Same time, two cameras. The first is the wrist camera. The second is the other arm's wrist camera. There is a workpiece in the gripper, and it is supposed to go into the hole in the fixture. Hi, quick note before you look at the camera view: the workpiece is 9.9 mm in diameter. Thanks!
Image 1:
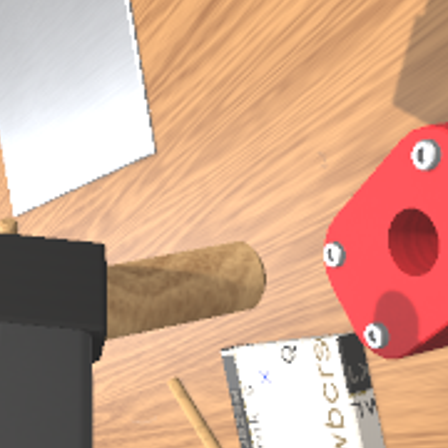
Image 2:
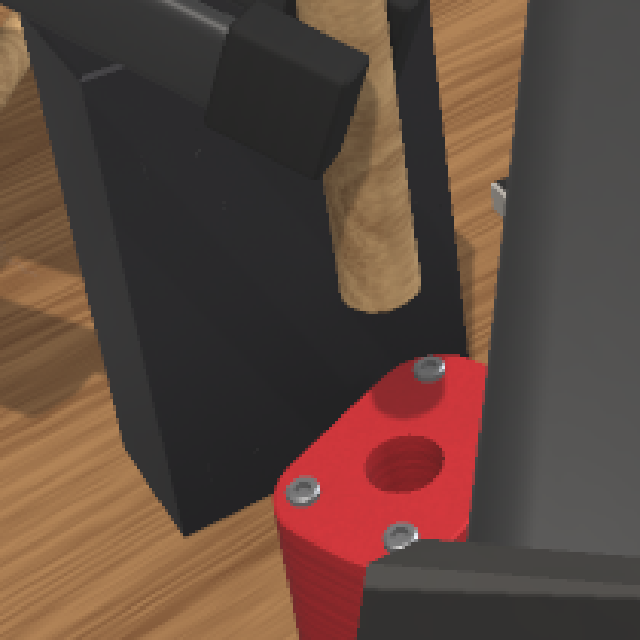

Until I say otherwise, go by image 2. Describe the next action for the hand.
It's lined up and straight, so slide it straight in.
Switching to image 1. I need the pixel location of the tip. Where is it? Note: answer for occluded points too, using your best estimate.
(250, 274)
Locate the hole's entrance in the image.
(412, 242)
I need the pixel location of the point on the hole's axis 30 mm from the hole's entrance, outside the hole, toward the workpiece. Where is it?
(243, 276)
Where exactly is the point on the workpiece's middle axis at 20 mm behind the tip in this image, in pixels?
(124, 299)
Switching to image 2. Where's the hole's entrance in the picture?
(404, 463)
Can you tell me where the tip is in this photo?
(381, 293)
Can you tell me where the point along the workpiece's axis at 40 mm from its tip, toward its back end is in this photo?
(342, 16)
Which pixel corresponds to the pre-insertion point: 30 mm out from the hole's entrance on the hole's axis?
(379, 284)
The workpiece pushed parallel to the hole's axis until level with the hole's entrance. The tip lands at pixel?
(405, 463)
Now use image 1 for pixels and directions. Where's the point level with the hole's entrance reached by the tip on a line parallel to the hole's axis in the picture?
(411, 241)
